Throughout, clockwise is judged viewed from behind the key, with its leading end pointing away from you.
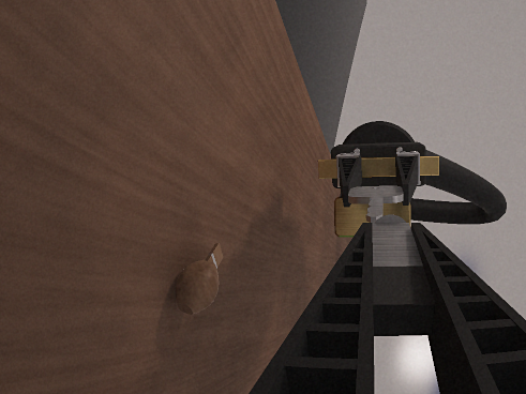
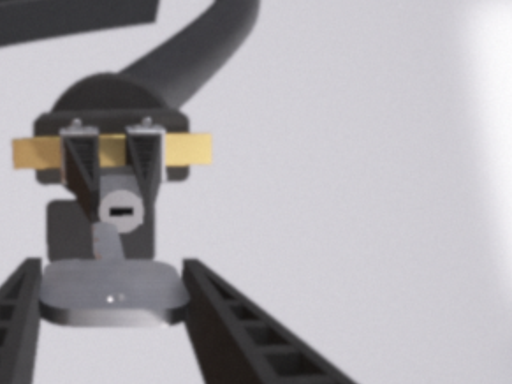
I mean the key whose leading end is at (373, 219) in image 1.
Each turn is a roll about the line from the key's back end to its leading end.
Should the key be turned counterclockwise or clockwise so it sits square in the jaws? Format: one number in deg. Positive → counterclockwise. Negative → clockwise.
0
